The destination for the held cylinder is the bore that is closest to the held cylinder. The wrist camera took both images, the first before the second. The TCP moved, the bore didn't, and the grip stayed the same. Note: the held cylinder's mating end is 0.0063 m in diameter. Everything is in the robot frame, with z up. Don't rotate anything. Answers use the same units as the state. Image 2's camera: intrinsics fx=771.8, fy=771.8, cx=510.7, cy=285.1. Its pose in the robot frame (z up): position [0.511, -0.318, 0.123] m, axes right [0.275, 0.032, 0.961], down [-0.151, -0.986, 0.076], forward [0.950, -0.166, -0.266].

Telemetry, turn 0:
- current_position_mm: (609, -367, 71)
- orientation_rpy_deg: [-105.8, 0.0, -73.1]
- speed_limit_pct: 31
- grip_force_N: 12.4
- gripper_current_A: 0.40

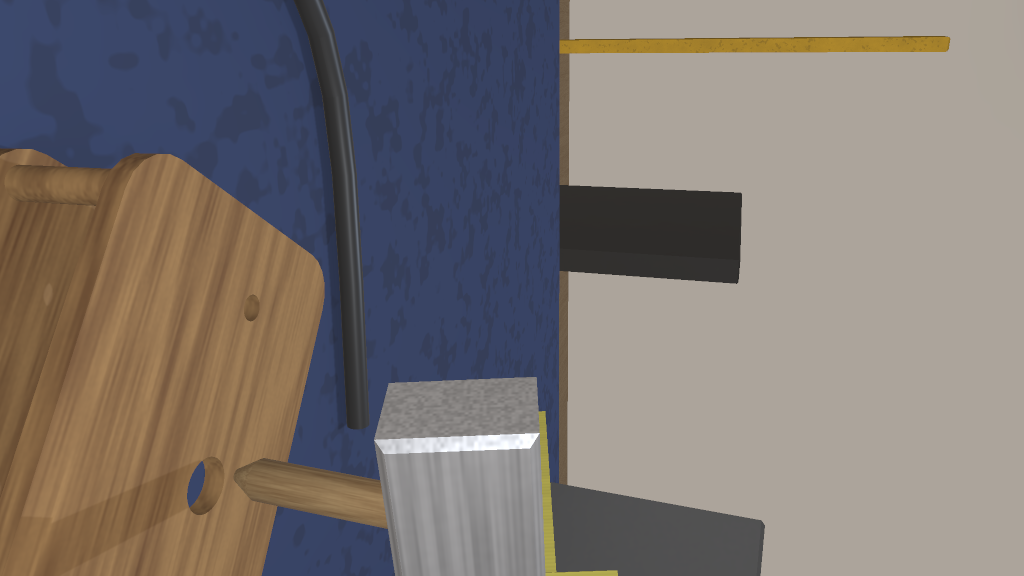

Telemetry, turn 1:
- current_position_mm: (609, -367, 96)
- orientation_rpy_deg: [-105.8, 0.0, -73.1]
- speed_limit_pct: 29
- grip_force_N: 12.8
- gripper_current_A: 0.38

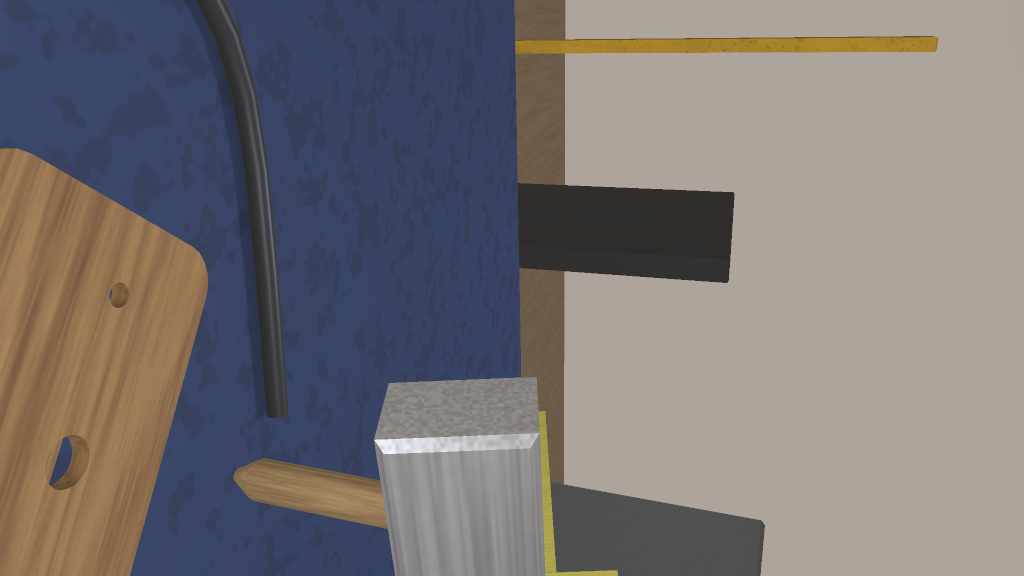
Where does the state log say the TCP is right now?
(609, -367, 96)
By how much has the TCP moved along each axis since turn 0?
(0, 0, 25)
